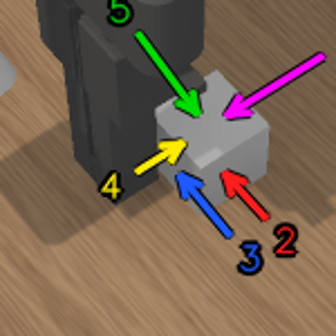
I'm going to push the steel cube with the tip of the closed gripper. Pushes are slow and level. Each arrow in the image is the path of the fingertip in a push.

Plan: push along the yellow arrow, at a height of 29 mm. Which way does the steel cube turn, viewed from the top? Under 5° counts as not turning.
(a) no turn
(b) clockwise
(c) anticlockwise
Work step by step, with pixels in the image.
The push goes from [138, 171] to [181, 143].
In the image, it goes mostly right.
The center of mass is at [208, 143]. Projected to the push's height, it's at [208, 127].
The push's line passes through the center of mass.
Pushing right, through the center of mass, slides it with almost no turn.
Answer: a
